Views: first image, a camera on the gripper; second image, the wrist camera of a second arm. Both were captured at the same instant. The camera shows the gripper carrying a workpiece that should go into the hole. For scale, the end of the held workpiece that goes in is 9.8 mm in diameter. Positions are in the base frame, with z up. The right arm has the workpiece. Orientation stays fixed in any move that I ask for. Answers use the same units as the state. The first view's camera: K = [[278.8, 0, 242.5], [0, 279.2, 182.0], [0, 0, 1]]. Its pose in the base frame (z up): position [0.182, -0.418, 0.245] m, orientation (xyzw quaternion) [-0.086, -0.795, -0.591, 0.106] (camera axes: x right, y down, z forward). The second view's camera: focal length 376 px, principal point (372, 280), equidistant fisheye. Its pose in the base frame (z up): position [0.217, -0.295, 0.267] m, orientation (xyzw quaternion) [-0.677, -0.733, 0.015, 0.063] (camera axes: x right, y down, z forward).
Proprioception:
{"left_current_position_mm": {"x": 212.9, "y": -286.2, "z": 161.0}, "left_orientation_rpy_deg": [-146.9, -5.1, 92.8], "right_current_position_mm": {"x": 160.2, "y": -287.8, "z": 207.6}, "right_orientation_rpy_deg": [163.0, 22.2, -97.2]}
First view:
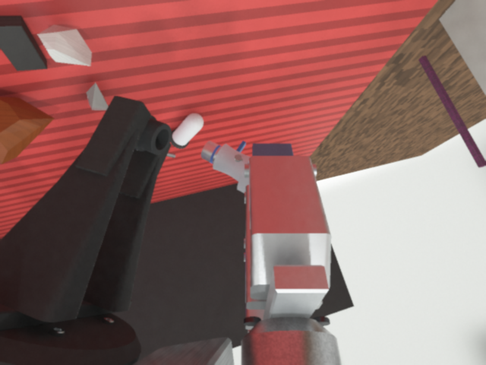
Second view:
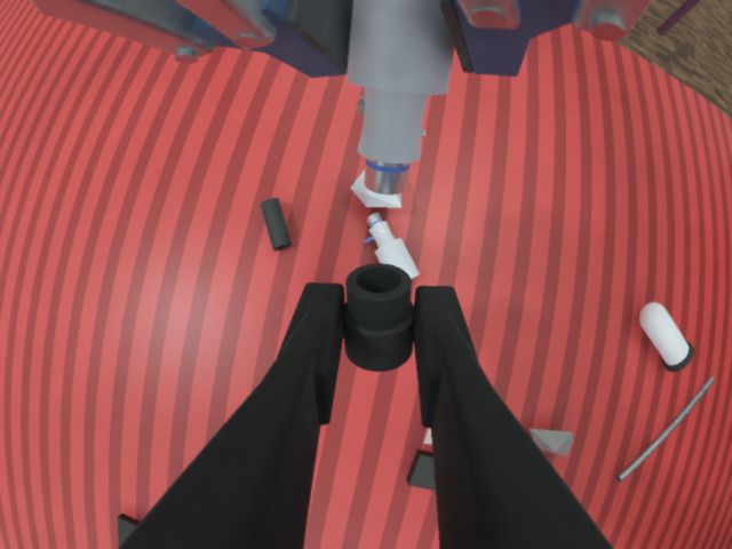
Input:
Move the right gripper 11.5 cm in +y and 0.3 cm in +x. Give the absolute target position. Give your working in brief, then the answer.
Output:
Now at {"x": 160.2, "y": -287.8, "z": 207.6}
Move by {"x": 3.0, "y": 115.0, "z": 0.0}
x: 160.2 + 3.0 = 163.2
y: -287.8 + 115.0 = -172.8
z: 207.6 + 0.0 = 207.6
So: {"x": 163.2, "y": -172.8, "z": 207.6}
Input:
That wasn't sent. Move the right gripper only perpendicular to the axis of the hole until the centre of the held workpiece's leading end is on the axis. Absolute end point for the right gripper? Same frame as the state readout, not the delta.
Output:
{"x": 163.1, "y": -289.5, "z": 210.7}
